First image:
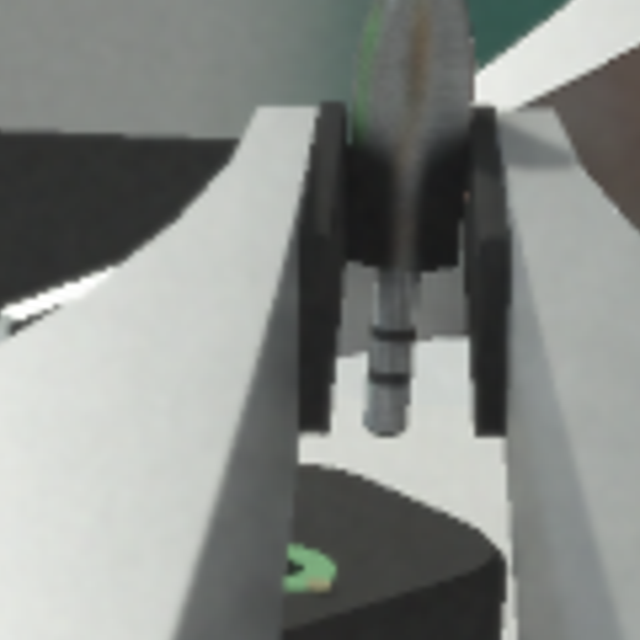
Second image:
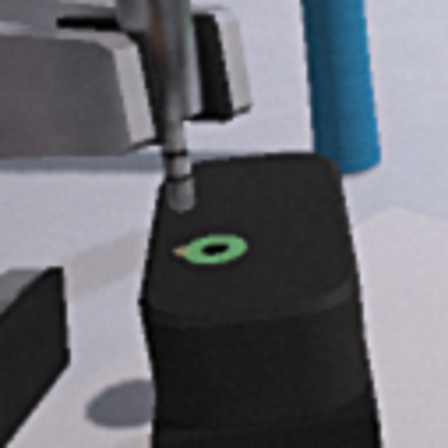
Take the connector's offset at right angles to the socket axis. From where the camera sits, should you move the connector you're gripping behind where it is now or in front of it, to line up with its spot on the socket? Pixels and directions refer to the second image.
Behind
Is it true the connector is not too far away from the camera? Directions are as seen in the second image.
Yes
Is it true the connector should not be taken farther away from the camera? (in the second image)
No
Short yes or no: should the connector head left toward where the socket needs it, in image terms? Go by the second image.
No
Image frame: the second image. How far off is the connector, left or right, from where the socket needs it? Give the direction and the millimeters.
3.5 mm left
